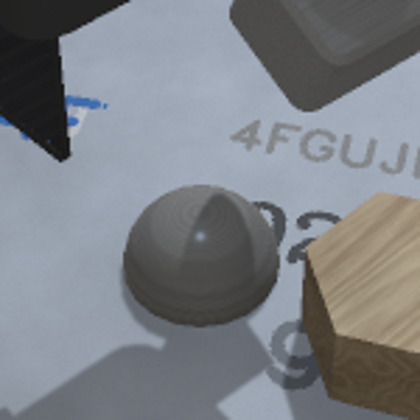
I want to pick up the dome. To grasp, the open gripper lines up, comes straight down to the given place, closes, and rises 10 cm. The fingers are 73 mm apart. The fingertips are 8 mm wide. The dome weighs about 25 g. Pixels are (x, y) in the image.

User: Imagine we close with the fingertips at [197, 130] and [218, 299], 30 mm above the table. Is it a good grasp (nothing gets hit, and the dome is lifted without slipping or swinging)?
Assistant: No
